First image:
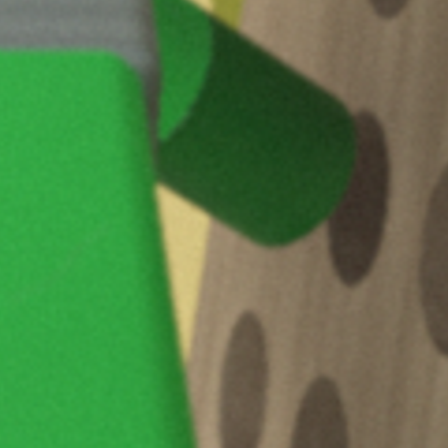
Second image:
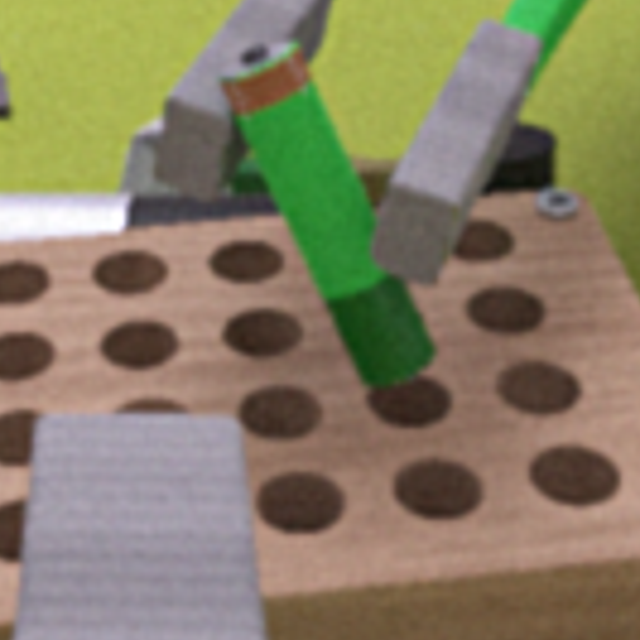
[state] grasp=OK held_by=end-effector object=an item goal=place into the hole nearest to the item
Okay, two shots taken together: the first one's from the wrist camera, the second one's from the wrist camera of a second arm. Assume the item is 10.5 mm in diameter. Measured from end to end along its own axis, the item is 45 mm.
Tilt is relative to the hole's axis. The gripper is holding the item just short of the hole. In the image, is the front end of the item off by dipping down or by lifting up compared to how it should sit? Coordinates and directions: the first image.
down
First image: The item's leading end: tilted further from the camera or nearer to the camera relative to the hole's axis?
further
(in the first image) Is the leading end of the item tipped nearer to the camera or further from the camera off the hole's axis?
further
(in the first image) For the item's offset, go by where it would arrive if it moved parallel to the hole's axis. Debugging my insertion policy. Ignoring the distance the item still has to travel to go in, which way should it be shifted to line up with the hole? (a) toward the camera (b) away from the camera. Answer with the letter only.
b
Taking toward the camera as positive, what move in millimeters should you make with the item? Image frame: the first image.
-1.1 mm
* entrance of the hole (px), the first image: (357, 197)
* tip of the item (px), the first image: (297, 170)
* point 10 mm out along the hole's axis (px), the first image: (207, 173)
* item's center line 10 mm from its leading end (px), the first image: (187, 100)
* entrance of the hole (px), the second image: (409, 400)
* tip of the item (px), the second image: (400, 368)
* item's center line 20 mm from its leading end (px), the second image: (336, 231)
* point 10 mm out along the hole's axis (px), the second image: (412, 338)
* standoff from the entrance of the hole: 4.5 mm
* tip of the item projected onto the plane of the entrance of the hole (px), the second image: (399, 395)
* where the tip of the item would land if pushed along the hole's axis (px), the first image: (365, 181)
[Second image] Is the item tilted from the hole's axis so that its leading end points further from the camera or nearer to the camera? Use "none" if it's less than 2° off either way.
nearer
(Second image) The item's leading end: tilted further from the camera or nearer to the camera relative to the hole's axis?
nearer
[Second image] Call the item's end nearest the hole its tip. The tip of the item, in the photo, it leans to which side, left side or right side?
right
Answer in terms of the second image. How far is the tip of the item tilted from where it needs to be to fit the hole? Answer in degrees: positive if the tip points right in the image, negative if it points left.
+25°
